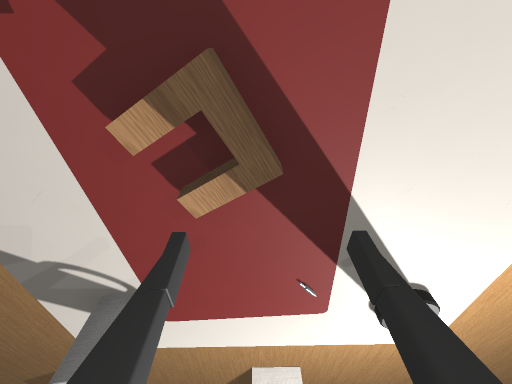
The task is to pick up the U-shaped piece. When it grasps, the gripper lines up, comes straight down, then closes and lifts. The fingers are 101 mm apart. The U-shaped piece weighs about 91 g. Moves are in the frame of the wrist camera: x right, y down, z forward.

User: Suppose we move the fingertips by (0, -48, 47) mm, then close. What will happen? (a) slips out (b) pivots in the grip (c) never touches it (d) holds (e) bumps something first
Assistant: c
